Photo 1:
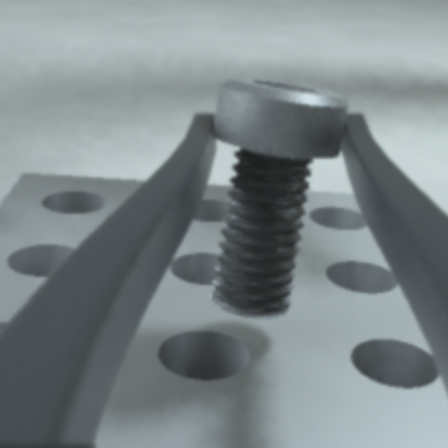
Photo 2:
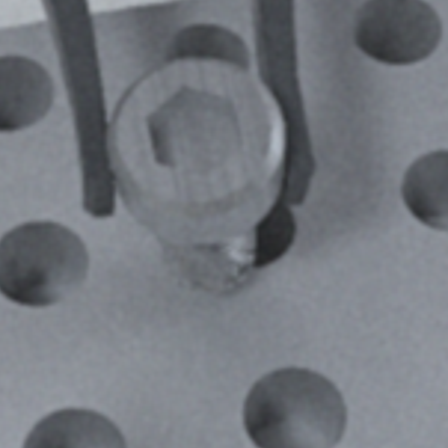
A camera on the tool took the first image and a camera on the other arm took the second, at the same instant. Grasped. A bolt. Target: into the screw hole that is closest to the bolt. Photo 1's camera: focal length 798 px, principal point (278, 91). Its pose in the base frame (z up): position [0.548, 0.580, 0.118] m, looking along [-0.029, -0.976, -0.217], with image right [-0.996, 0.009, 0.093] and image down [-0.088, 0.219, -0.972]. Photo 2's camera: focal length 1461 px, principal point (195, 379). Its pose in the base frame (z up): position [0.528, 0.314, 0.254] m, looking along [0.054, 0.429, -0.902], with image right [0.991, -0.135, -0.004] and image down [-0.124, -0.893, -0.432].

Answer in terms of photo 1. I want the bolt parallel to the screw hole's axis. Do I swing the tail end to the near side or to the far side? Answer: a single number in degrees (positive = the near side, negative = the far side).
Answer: 8

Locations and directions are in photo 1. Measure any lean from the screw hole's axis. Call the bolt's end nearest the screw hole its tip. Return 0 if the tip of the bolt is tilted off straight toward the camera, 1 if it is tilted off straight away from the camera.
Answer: 0

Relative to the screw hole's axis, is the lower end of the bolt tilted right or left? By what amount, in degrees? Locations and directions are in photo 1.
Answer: left, 4°

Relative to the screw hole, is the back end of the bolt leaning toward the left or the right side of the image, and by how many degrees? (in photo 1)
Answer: Toward the right side, 4 degrees

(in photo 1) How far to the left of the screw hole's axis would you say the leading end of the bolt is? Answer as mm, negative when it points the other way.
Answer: -7.9

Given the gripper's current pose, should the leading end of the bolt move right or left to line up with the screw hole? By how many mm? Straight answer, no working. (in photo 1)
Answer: left, 7.9 mm

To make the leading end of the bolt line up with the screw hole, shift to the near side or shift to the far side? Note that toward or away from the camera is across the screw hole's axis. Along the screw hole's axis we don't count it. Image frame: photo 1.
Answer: near side

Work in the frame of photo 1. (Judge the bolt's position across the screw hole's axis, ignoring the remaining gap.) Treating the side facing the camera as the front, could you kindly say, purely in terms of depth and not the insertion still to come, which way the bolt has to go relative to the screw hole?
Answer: Toward the front
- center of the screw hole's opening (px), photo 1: (204, 354)
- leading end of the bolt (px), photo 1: (250, 304)
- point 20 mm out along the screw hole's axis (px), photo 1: (212, 254)
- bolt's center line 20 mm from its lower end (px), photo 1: (266, 204)
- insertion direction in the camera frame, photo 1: [-0.09, 0.97, 0.22]
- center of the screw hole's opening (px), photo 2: (246, 226)
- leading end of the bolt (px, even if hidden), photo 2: (208, 250)
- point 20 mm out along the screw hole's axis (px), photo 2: (250, 160)
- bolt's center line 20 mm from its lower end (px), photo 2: (202, 200)
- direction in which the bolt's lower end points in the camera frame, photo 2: [0.05, 0.30, 0.95]
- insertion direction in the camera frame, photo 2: [0.00, 0.43, 0.90]
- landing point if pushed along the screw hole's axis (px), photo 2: (208, 271)
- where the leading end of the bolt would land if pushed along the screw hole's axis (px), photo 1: (247, 335)
